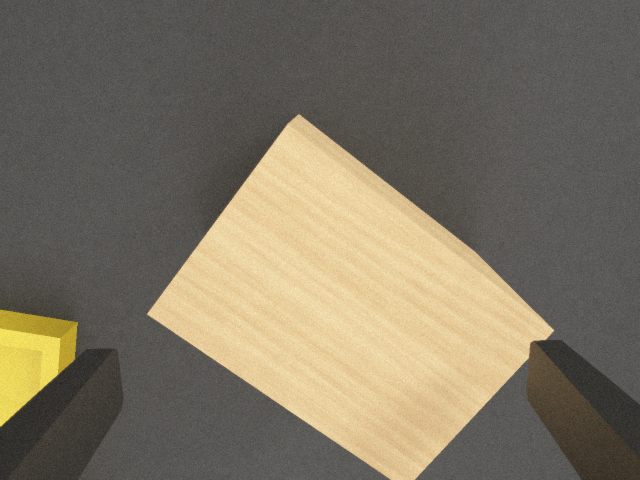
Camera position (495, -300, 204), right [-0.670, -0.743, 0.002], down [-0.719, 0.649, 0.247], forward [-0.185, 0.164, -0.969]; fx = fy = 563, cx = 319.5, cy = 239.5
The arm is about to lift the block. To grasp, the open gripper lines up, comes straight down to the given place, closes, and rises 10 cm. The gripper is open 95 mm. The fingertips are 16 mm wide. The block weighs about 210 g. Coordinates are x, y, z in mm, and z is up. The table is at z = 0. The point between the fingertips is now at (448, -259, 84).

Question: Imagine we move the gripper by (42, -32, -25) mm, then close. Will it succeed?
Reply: No

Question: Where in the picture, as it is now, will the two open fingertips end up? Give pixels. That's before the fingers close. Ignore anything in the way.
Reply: (122, 139) and (495, 131)

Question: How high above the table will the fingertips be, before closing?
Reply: 59 mm

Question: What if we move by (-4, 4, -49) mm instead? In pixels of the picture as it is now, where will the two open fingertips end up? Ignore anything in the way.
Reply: (174, 318) and (470, 312)

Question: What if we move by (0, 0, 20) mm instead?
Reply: (86, 423) and (564, 414)

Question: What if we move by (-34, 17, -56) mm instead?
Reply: (213, 393) and (489, 388)

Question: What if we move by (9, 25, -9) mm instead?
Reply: (38, 394) and (414, 386)

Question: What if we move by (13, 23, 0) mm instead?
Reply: (13, 398) and (416, 390)

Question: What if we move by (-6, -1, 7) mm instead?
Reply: (133, 404) and (558, 396)
